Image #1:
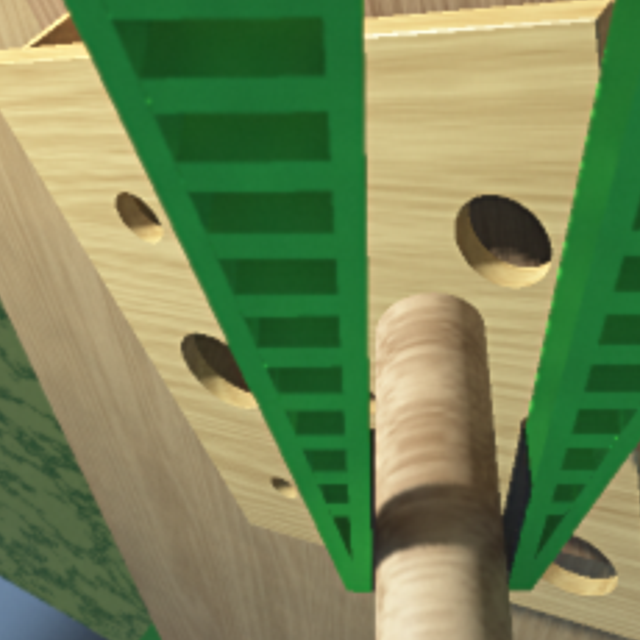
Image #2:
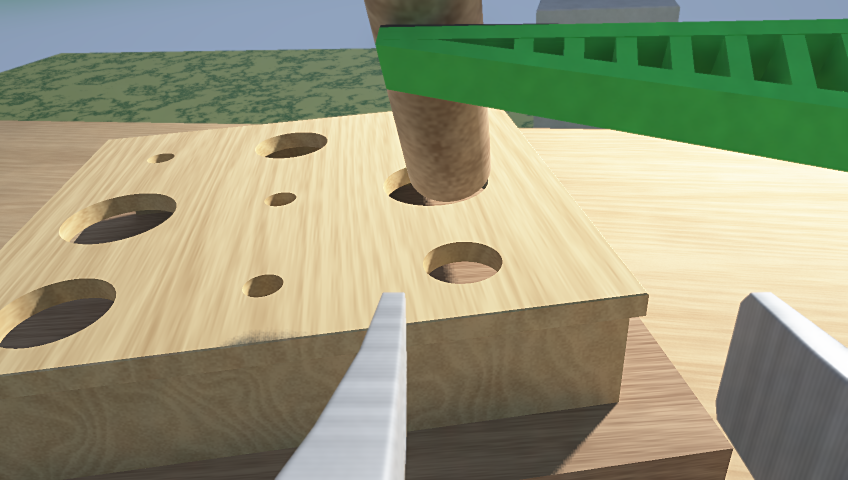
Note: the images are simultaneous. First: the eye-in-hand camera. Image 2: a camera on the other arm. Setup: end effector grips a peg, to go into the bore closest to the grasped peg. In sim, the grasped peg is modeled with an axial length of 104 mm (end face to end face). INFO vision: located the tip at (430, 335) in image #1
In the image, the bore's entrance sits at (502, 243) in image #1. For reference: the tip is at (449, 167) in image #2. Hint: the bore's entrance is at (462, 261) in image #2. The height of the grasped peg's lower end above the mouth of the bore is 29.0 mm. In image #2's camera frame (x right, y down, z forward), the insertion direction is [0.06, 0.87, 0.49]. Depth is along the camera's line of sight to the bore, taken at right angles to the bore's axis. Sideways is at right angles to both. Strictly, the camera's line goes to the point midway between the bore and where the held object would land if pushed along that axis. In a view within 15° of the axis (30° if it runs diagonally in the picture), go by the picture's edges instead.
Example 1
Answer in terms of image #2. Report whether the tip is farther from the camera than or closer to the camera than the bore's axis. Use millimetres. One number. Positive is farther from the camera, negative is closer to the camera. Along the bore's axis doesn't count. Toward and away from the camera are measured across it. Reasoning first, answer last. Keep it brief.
Image #2: tip at (449, 167), bore at (462, 261)
Image #1: tip at (430, 335), bore at (502, 243)
Let g be the gap along the axis, d the offset away from image #2's camera, and s the offset to the right in image #2
s ≈ -2.6 mm
In image #2 it looks 26.1 mm out along the axis: 0.85 g + 0.53 d = 26.1
In image #1 it looks -1.0 mm across the axis (right is positive): -0.85 d - 0.53 s = -1.0
Solving: g = 29.0 mm, d = 2.8 mm
So: 2.8
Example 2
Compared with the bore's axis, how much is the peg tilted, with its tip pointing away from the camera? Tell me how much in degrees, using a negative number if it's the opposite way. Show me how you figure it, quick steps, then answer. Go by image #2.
If it were straight, the peg would be seen about 67° from end-on
It's seen about 38° from end-on
Its rear end leans 67 - 38 = 29° closer to the camera, so its tip points farther from the camera
So: 29
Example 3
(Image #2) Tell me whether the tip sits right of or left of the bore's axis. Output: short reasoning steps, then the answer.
Tip at (449, 167), bore at (462, 261)
Gap along the axis ≈ 29.0 mm
Pushed straight in, it lands at (453, 257)
Its miss has a component of 8.6 px left
Scale that way ≈ 3.37 px/mm
Offset = 8.6 / 3.37 = 2.6 mm
So: Left
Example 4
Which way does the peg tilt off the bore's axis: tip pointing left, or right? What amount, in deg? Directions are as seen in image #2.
4° right
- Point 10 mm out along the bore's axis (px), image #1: (481, 271)
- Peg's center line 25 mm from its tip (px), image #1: (434, 428)
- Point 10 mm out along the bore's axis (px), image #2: (461, 232)
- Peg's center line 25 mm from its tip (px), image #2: (439, 103)
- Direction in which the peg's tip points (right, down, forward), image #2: [0.13, 0.51, 0.85]
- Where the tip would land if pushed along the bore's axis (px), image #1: (491, 250)
